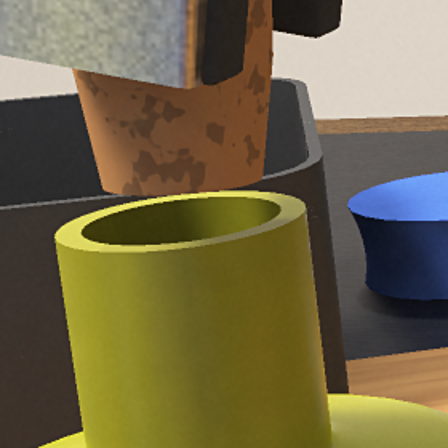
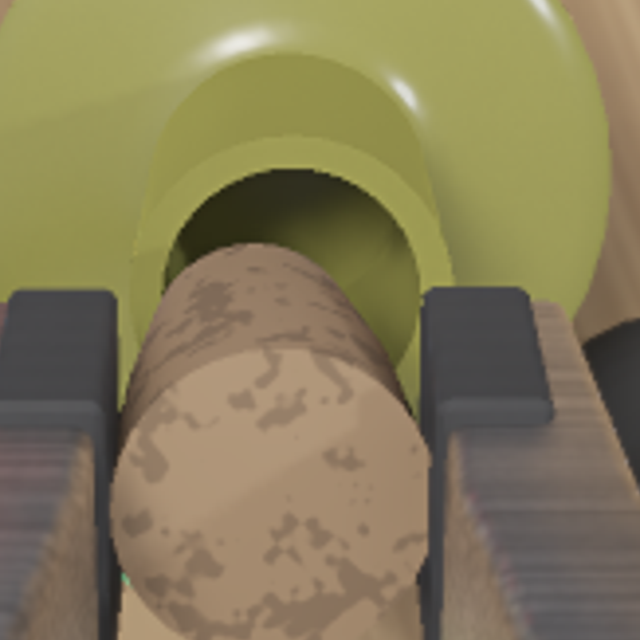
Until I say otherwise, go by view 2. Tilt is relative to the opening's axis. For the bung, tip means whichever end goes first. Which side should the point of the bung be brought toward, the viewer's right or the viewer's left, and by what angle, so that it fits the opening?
The viewer's right, 3°

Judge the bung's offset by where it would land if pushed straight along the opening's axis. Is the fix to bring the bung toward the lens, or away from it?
Toward the lens, 2.2 mm.

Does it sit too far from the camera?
Yes.

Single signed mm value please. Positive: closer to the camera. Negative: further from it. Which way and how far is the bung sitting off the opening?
-2.2

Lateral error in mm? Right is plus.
-3.2 mm

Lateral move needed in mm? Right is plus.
3.2 mm
